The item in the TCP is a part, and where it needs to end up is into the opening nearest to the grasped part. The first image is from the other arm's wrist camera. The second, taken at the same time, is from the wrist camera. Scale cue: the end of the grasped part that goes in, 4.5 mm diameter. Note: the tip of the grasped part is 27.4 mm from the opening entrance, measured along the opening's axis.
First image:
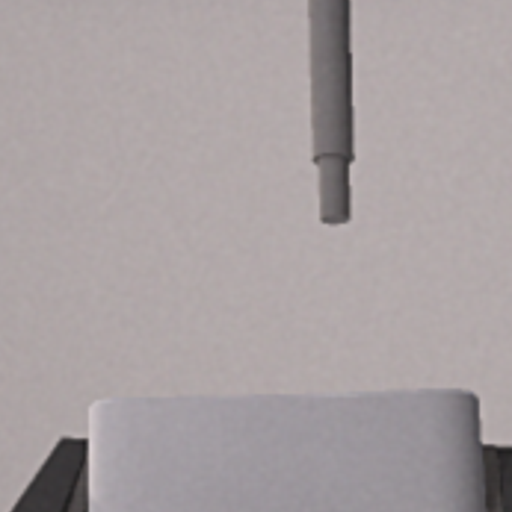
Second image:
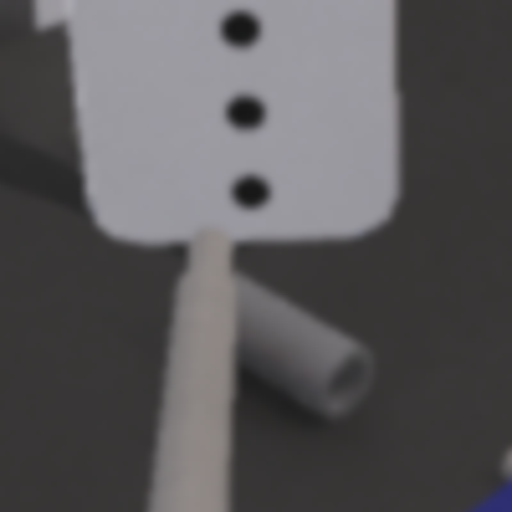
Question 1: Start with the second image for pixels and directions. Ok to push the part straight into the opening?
No. Shift the part 2.8 mm to the right and 2.0 mm nearer to the camera. Then slide it straight in.
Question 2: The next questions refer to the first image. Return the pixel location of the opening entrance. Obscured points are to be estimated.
x=330, y=413
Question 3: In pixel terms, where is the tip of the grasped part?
x=335, y=220
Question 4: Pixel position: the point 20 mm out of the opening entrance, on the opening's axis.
x=325, y=275
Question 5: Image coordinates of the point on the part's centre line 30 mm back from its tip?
x=329, y=36
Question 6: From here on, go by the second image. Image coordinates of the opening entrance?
x=245, y=113
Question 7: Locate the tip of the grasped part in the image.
x=211, y=243
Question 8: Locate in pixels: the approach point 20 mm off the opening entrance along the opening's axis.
x=240, y=195
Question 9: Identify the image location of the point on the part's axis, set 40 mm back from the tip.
x=191, y=477
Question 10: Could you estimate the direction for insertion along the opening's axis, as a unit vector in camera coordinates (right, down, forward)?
[-0.02, -0.46, 0.89]
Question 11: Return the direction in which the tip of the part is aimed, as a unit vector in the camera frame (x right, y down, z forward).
[-0.02, -0.46, 0.89]
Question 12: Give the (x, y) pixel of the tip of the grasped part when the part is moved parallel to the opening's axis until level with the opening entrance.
x=222, y=125
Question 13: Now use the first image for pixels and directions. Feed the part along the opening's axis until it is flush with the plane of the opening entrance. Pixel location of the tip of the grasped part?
x=342, y=410
